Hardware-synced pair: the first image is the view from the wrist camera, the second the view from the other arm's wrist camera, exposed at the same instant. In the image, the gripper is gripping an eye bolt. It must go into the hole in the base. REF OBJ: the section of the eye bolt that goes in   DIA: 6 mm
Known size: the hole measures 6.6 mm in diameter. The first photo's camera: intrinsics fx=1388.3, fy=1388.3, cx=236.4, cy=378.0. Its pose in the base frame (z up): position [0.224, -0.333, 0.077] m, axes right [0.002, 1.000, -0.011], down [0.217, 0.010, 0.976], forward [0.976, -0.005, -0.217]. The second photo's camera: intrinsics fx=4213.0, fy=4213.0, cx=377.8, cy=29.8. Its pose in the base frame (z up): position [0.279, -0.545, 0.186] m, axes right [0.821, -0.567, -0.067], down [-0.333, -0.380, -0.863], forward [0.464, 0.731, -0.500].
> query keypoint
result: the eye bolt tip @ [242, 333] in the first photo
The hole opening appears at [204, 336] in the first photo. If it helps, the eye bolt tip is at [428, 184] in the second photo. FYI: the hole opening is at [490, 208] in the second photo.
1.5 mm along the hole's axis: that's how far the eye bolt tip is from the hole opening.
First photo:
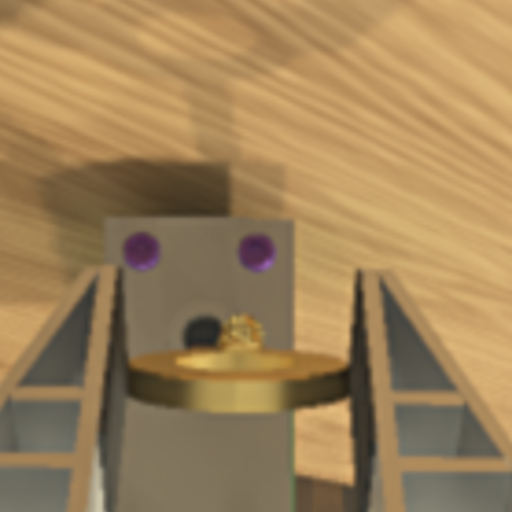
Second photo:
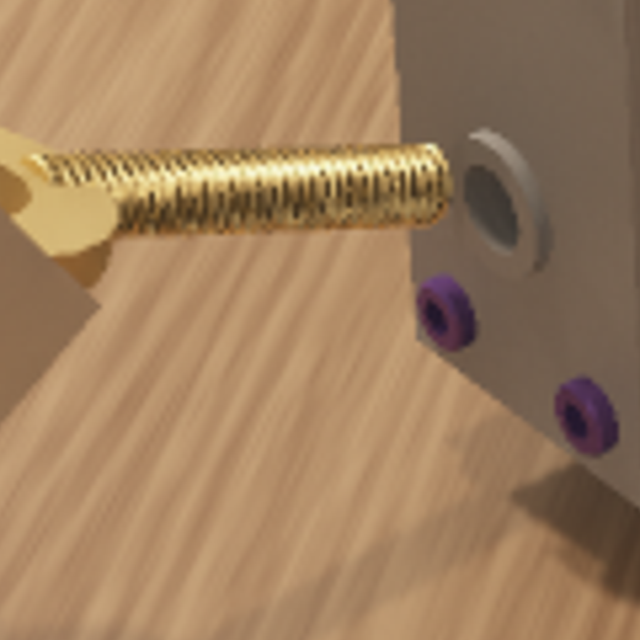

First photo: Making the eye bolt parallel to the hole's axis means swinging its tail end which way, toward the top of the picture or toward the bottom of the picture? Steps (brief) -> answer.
Tip at [242, 333]
50 mm back along its center line: [236, 388]
If it were straight, that would be at [243, 218]
The difference has a component of 161.4 px toward the bottom of the picture
At about 8.98 px/mm, that's 161.4 / 8.98 = 18.0 mm
Its tail end leans asin(18.0 / 50) = 21° that way, so its tip points toward the top of the picture
Final answer: Up

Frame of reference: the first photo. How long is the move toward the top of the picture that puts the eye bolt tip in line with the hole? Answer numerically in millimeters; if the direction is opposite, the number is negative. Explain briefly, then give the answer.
Tip at [242, 333], hole at [204, 336]
Gap along the axis ≈ 1.5 mm
Pushed straight in, it lands at [242, 336]
Its miss has a component of 0.4 px toward the bottom of the picture
Scale that way ≈ 6.74 px/mm
Offset = 0.4 / 6.74 = 0.1 mm
Final answer: 0.1
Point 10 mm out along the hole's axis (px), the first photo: [202, 318]
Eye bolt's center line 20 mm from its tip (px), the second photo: [198, 192]
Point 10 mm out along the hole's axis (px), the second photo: [373, 260]
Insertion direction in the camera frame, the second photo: [0.82, -0.33, 0.46]
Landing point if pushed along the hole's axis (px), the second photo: [445, 177]

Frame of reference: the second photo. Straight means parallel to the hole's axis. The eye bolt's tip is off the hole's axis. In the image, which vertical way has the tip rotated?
Down

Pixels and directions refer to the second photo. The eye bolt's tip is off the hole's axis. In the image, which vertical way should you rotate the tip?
Up
